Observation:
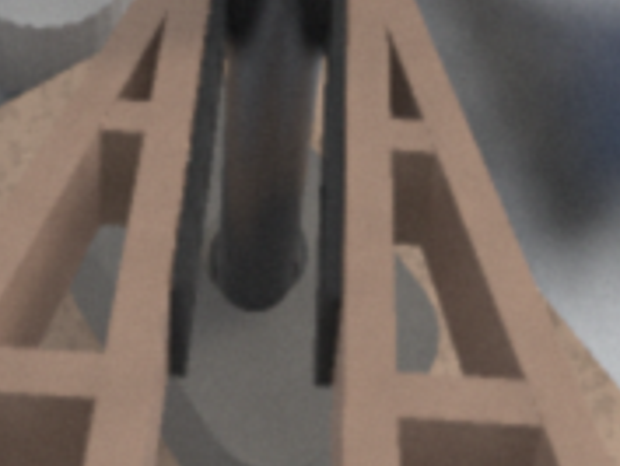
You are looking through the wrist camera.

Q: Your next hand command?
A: Shift the held tube 3.1 mm away from the viewer. Then guide it straight in.

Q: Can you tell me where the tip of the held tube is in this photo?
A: (255, 275)

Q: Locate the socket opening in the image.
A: (254, 251)

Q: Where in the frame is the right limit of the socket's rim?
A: (299, 258)

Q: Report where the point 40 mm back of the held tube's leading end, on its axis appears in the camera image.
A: (272, 75)

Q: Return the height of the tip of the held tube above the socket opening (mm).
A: 1.3 mm

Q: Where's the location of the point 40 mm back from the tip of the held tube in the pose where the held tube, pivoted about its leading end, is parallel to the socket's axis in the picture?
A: (288, 67)

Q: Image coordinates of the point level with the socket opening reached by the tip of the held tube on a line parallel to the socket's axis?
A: (254, 280)
